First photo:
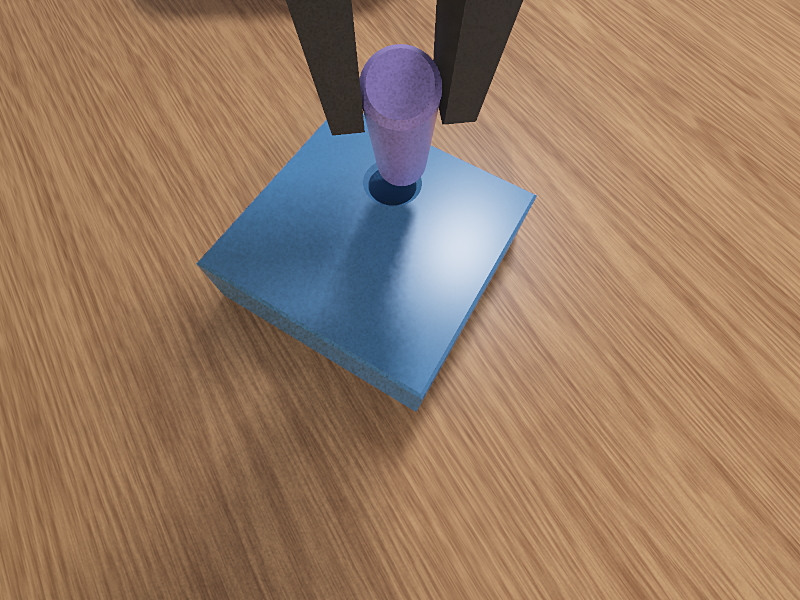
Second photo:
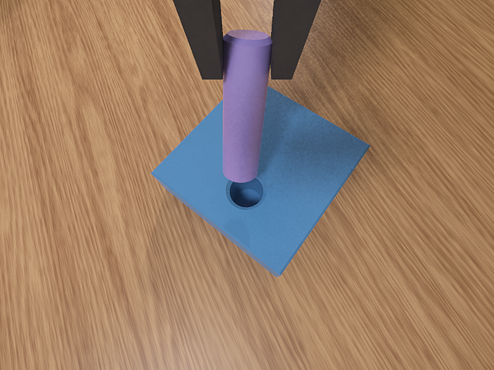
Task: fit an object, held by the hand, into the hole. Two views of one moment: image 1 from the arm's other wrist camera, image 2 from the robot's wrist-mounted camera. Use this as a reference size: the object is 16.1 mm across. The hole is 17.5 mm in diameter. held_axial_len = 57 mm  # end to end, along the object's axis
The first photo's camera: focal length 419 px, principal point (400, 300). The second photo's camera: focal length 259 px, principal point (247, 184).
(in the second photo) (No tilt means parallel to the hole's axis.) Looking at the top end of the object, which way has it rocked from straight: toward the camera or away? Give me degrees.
Away from the camera, 26°
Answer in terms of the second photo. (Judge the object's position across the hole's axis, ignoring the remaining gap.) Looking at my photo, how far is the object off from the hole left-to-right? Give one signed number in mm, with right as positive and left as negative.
-2 mm
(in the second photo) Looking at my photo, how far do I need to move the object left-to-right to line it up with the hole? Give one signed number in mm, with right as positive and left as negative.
+2 mm
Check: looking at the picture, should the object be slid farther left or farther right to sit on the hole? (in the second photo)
Farther right
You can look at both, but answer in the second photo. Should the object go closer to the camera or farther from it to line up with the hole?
Closer
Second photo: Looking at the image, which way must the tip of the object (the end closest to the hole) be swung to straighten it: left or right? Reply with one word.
right
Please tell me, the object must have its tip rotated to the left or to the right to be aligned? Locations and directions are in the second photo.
To the right.
